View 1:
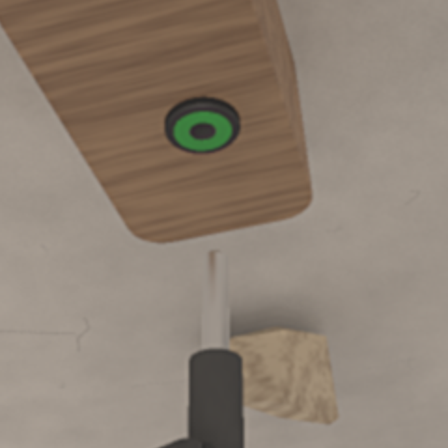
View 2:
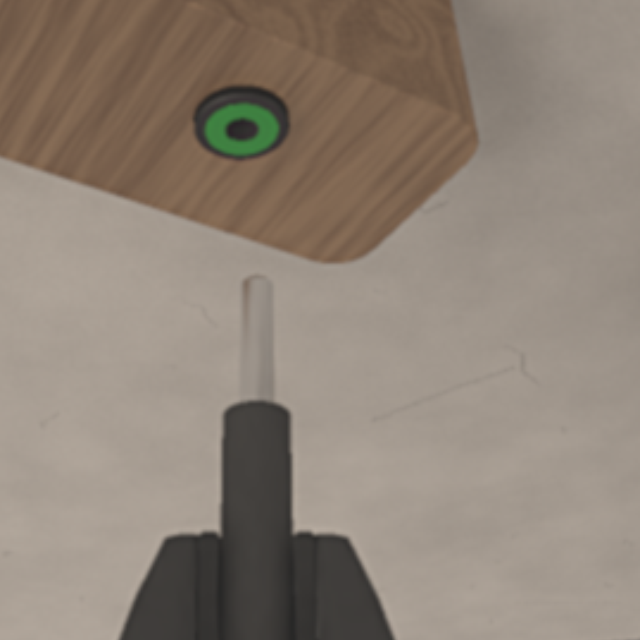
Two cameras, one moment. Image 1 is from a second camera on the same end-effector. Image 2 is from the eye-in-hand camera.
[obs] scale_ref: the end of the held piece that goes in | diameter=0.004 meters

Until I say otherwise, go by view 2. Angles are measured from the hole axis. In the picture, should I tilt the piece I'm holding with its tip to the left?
Yes

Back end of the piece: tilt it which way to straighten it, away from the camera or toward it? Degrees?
Toward the camera, 2°

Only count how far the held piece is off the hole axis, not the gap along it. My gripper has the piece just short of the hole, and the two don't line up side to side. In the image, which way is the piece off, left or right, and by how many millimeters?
Right, 1.0 mm
